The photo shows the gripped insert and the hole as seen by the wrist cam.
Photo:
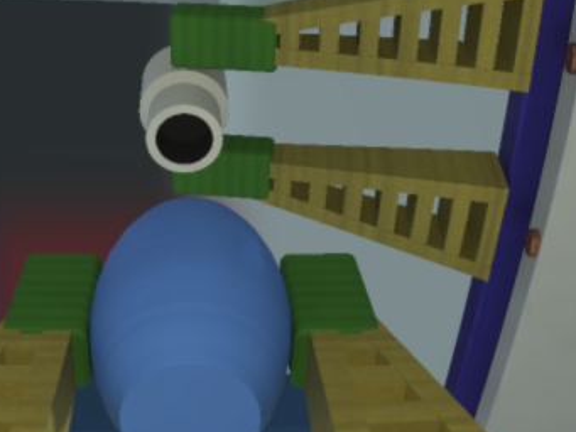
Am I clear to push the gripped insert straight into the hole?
No. Swing the gripped insert's tail end 7° away from the camera, pivoting on its tip. Shift the gripped insert 0.9 mm left and 1.3 mm toward the camera. Then guide it straight in.
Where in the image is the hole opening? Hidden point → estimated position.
(184, 139)
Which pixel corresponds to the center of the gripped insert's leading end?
(190, 219)
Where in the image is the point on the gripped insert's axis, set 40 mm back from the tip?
(190, 402)
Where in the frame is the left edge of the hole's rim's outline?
(155, 139)
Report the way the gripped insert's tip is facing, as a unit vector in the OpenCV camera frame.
[0.06, -0.41, 0.91]
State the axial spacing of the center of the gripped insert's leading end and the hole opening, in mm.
21.1 mm
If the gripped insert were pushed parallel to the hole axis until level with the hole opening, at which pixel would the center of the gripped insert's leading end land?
(190, 146)
